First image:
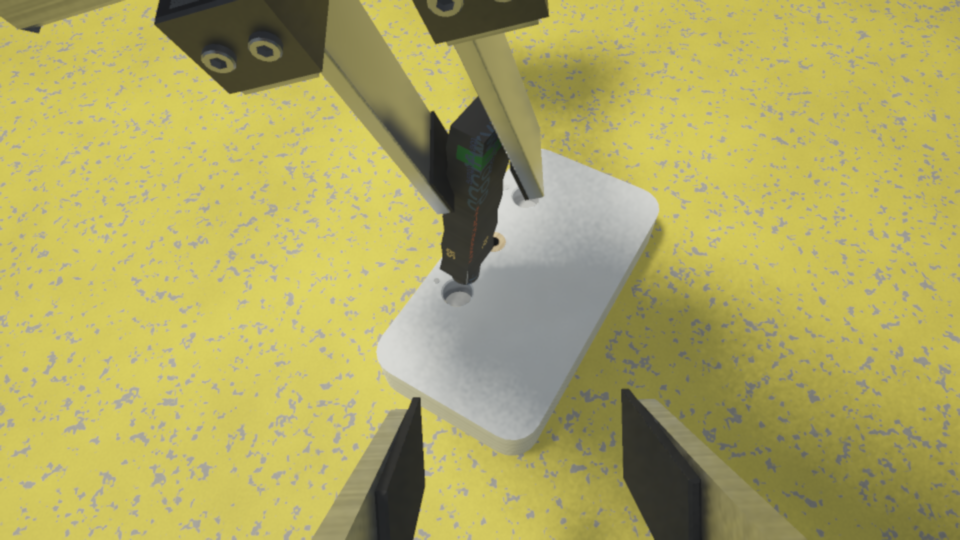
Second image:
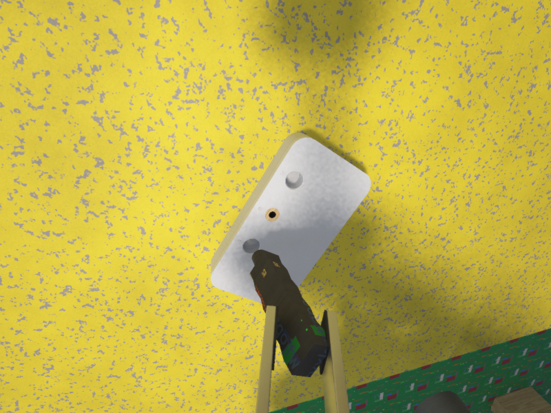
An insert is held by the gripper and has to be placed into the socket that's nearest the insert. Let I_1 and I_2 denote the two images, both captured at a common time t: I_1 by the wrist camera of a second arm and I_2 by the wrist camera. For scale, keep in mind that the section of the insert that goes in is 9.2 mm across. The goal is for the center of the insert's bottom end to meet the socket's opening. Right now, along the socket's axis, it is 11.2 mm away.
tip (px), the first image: [464, 273]
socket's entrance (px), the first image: [457, 291]
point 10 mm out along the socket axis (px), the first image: [455, 276]
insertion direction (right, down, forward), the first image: [0.03, 0.53, 0.85]
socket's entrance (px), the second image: [251, 246]
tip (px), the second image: [259, 256]
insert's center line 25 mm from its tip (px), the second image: [273, 284]
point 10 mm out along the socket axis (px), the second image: [253, 256]
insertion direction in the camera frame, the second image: [-0.21, -0.40, 0.89]
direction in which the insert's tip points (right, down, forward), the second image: [-0.32, -0.39, 0.86]
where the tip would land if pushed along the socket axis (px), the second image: [256, 245]
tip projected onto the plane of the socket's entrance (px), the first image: [466, 290]

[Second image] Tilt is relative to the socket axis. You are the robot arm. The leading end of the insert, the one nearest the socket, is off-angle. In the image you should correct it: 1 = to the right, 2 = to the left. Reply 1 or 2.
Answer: 1

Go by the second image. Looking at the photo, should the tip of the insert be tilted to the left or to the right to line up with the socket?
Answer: To the right.

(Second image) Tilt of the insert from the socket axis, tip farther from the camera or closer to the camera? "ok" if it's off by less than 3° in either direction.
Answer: ok

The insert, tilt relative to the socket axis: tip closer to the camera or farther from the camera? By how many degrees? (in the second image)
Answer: 1° closer

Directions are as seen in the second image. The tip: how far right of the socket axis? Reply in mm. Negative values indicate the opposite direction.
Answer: 3.0

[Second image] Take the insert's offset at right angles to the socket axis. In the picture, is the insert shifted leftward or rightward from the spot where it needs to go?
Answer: It's shifted rightward.
